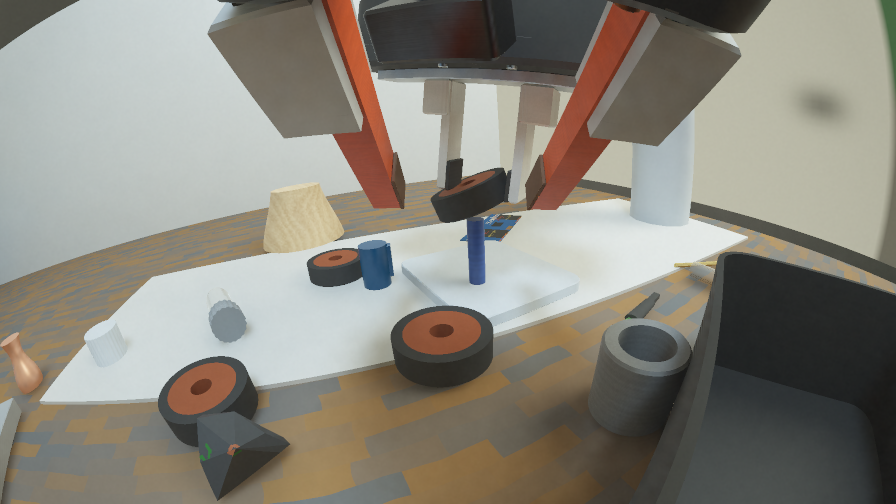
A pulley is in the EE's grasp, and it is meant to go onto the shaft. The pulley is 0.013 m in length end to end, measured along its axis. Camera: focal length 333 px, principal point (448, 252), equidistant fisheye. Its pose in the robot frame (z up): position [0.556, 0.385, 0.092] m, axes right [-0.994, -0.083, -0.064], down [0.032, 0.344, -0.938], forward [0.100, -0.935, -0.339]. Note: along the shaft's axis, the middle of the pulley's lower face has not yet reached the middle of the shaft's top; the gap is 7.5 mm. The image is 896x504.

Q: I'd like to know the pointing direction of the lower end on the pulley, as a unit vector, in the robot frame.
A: [-0.35, -0.03, -0.94]
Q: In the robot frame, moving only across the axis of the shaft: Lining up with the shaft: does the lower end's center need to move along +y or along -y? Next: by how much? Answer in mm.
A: Can't tell exactly from this view: somewhere between 6 mm -y and 4 mm +y. I'd look again from closer, or from another side.
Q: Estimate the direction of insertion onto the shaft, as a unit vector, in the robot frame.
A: [0.00, 0.00, -1.00]
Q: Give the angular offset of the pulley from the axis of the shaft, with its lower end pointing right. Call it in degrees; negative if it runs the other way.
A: 20
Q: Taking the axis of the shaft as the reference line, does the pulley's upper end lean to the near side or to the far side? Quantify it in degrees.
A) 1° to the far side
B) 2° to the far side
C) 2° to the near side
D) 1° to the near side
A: C
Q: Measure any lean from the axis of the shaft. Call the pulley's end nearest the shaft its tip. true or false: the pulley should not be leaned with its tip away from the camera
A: true
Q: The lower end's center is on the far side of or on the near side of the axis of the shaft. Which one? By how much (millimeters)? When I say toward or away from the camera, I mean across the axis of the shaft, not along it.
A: Unclear from this view: probably between 4 mm to the near side and 6 mm to the far side. I'd look again from closer, or from another side.
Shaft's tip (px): (475, 219)
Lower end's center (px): (476, 205)
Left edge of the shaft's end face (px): (466, 219)
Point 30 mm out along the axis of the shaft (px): (472, 165)
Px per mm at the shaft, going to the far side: 0.4
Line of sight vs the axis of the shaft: 76°
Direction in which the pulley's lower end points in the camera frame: [0.41, 0.86, 0.31]
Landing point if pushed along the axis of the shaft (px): (476, 218)
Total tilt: 20°
